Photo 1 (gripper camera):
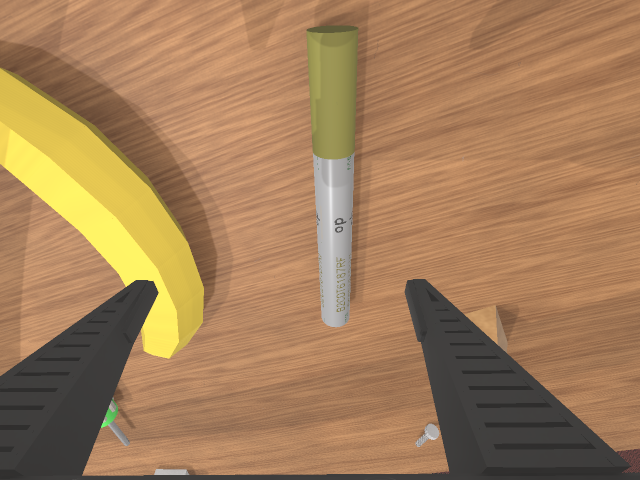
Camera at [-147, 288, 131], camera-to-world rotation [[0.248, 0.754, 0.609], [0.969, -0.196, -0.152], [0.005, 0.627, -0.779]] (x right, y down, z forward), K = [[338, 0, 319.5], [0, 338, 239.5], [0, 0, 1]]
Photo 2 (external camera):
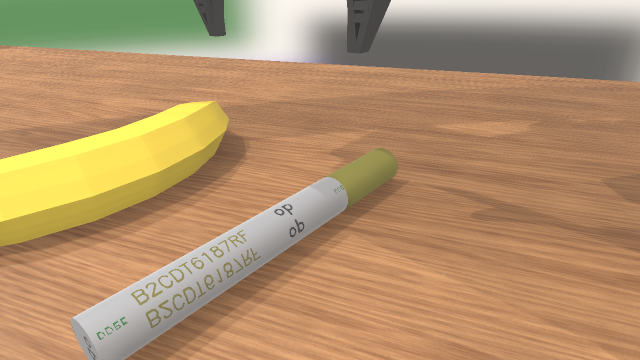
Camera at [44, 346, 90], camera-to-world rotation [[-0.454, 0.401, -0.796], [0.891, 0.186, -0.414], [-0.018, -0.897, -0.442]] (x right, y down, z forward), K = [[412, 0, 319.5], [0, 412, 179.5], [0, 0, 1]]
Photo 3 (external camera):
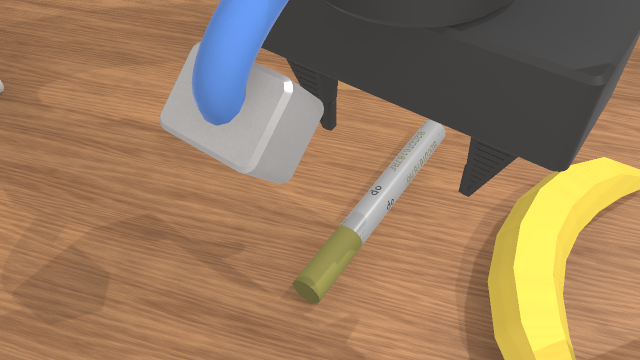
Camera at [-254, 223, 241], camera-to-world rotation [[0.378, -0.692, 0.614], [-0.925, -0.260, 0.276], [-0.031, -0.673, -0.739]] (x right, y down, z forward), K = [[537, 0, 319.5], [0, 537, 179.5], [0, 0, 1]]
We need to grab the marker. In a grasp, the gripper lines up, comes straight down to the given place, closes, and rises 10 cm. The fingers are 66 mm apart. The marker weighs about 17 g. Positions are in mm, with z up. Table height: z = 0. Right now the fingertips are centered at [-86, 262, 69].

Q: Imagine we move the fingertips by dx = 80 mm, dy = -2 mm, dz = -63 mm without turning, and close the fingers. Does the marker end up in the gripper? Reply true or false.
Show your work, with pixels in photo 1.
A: Open fingertips: [274, 300] and [393, 299]
Their height above the table: 6 mm
Way in: clear.
The fingers overlap it by 10 mm from their tips.
Width at the pads: 15 mm
Once gripped, the pads press on it head-on.
Weight: about 17 g
Center of mass: [334, 213], 59 mm horizontally from the middle of where it's gripped
The pads can hold that.
Answer: true

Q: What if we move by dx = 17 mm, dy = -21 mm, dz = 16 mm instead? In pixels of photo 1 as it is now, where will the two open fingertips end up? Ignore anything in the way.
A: [100, 386] and [346, 385]
